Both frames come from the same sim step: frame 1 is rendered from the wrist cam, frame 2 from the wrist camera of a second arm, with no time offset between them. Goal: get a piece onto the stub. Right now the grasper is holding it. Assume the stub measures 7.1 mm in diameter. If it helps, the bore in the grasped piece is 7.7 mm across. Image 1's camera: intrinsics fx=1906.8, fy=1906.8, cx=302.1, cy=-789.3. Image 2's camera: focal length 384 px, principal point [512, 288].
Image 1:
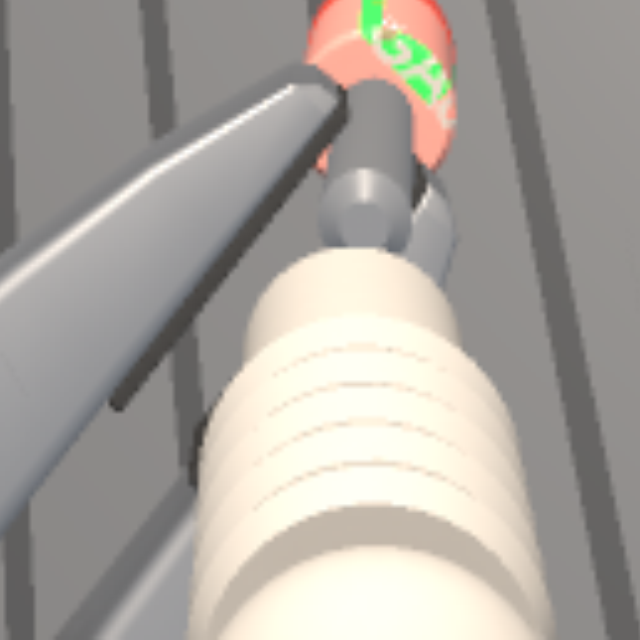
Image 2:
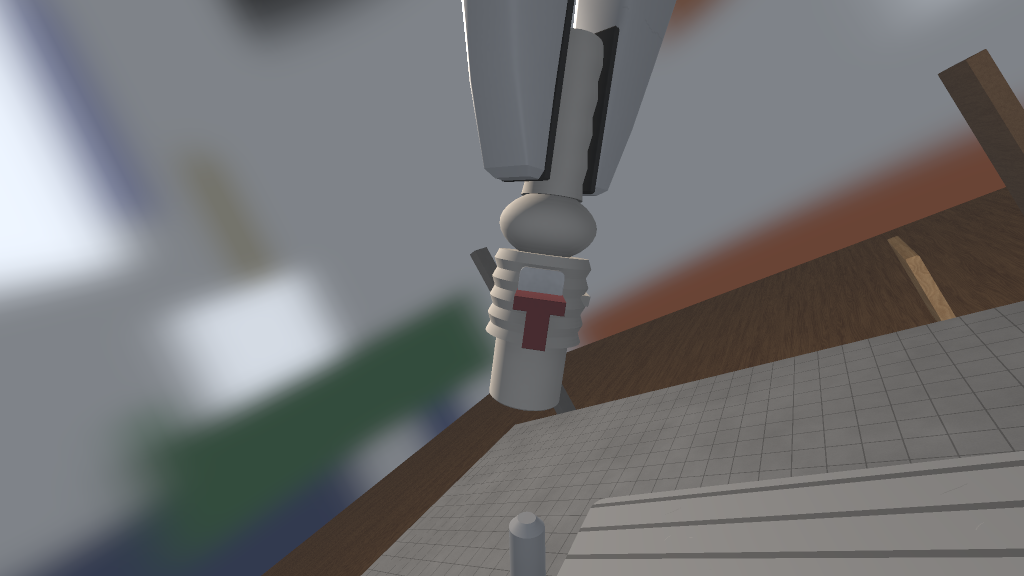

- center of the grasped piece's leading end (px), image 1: [352, 357]

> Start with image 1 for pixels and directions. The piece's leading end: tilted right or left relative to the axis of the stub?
left
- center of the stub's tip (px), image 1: [364, 227]
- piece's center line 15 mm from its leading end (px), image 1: [362, 512]
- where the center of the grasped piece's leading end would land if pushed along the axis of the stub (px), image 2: [526, 517]

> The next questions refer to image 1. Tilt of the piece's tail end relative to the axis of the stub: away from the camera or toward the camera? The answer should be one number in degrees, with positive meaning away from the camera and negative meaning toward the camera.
8

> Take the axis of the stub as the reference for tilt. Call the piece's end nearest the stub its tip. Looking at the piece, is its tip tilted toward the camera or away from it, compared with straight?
toward
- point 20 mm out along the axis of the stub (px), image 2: [524, 418]
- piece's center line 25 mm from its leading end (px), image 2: [541, 268]
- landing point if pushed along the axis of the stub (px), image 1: [364, 228]
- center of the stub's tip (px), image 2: [526, 517]
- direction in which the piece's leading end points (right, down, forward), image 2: [-0.13, 0.98, 0.12]
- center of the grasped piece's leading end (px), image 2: [523, 395]
